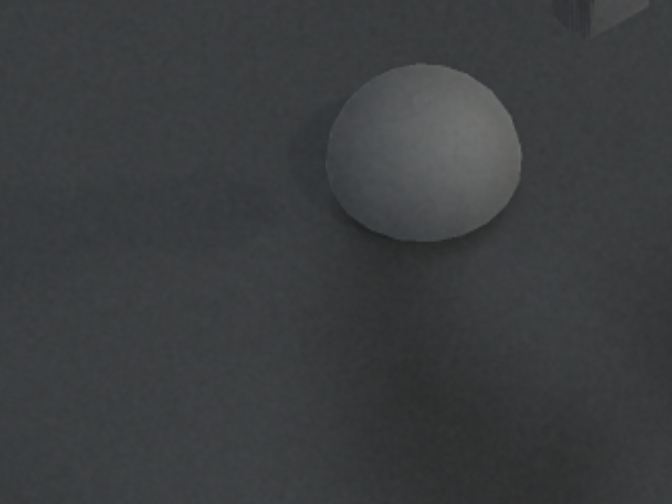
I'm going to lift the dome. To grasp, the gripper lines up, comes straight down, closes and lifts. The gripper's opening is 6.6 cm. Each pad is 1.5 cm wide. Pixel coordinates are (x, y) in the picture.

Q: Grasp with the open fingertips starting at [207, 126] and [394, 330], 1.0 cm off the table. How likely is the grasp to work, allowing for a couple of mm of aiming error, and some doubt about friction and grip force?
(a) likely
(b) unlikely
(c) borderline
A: b
